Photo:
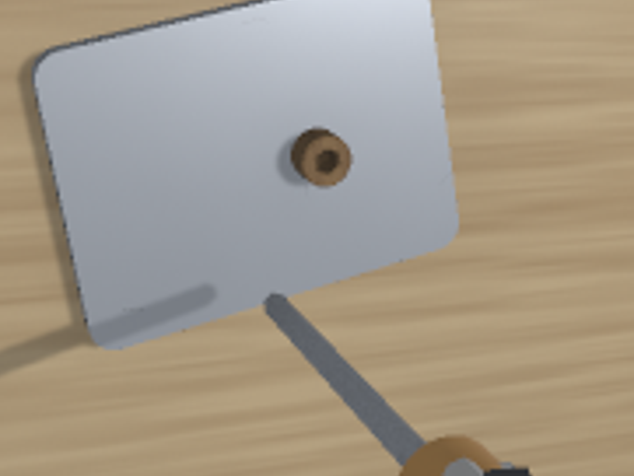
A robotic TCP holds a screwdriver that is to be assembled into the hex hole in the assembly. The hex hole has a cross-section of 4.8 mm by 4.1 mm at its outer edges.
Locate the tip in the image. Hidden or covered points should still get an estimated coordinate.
[273, 303]
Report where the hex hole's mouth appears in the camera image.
[327, 162]
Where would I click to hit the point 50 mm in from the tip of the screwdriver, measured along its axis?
[379, 417]
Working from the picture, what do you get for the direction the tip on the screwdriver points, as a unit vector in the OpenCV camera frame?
[-0.30, -0.11, 0.95]
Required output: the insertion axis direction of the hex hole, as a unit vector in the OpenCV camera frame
[-0.35, -0.20, 0.92]
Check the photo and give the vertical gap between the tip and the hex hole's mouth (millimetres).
8.8 mm
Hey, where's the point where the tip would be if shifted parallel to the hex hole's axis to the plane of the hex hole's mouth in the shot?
[257, 284]
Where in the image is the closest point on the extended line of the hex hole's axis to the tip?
[347, 177]
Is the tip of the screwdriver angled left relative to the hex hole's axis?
No
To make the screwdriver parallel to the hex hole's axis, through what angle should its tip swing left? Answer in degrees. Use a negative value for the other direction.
3
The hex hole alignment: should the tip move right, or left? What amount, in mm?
Right, 13.2 mm
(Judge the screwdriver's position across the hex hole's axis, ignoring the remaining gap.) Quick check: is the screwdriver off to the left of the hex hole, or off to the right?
It's off to the left.
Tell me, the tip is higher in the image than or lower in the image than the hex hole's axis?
Lower
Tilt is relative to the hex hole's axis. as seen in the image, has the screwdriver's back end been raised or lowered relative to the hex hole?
it's been raised.
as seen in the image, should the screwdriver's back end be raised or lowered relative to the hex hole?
it should be lowered.
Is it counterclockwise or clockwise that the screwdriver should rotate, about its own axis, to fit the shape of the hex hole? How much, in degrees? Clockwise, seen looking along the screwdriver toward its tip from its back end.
Unclear from this view: probably between 21° clockwise and 16° counterclockwise. I'd look again from closer, or from another side.
